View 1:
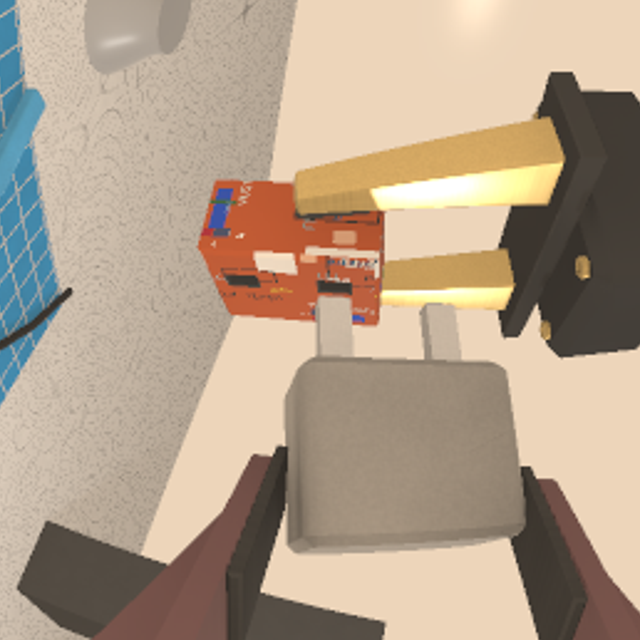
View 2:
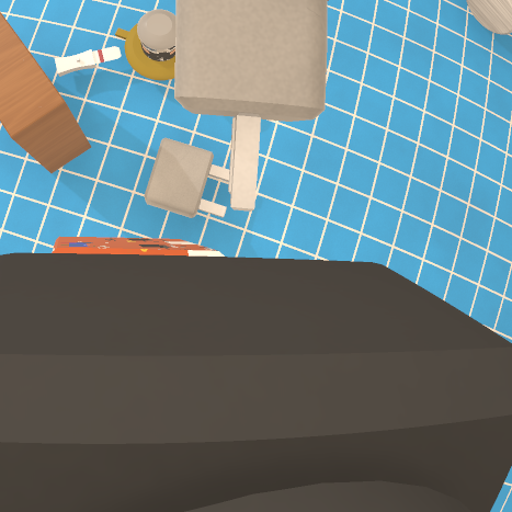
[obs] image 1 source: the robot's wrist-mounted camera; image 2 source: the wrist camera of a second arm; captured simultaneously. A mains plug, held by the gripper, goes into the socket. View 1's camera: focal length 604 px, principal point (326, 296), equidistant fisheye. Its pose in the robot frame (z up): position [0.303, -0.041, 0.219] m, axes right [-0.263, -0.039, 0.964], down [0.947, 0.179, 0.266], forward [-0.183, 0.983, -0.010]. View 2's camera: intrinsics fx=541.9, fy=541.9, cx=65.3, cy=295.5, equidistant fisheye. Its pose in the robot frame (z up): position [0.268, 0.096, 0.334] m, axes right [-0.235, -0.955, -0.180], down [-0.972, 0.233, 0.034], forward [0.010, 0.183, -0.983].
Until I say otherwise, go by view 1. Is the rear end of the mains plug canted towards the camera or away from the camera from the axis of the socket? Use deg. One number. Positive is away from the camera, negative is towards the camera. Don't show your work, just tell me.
-1
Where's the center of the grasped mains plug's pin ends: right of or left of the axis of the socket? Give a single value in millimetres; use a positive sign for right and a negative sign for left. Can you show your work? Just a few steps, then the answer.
Tip at (386, 303), socket at (287, 284)
Gap along the axis ≈ 10.2 mm
Pushed straight in, it lands at (389, 259)
Its miss has a component of 97.6 px right
Scale that way ≈ 4.52 px/mm
Offset = 97.6 / 4.52 = 21.6 mm
Final answer: 21.6
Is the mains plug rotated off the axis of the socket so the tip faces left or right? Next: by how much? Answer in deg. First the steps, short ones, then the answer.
Tip at (386, 303)
30 mm back along its center line: (398, 449)
If it were straight, that would be at (372, 449)
The difference has a component of 25.1 px right
At about 5.42 px/mm, that's 25.1 / 5.42 = 4.6 mm
Its rear end leans asin(4.6 / 30) = 9° that way, so its tip points left
Final answer: left, 9 deg
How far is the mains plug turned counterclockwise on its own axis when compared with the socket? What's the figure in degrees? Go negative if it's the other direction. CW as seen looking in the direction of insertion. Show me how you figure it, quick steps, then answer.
Across its tip, its midline runs from (317, 299) to (450, 307)
Matched to the socket, that would run from (316, 307) to (455, 298)
So it's rolled about 16° clockwise
Final answer: -16
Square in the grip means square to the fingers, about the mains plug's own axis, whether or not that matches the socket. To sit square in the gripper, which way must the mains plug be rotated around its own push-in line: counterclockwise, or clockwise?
It must be rotated counterclockwise, by 13 degrees.
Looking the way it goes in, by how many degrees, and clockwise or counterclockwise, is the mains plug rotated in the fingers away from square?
It's rotated 13° clockwise away from square.
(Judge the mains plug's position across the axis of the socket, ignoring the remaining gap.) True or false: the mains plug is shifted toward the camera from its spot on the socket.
True
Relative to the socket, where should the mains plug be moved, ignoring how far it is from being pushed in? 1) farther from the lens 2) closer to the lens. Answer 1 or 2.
1
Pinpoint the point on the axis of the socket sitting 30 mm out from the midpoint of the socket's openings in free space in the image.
(267, 406)
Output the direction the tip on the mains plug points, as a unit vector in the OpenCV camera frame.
[-0.04, -0.89, 0.46]
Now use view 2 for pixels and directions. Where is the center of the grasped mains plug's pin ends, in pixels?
(239, 200)
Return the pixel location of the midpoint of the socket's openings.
(146, 242)
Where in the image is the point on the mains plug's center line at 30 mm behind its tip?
(247, 44)
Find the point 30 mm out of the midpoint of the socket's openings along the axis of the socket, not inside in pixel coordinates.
(148, 113)
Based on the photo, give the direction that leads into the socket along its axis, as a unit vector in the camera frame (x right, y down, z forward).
[-0.01, 0.99, 0.16]
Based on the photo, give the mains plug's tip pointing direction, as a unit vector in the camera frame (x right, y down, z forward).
[-0.02, 0.95, 0.32]
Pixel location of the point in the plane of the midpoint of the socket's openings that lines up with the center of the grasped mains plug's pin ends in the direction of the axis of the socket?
(237, 252)
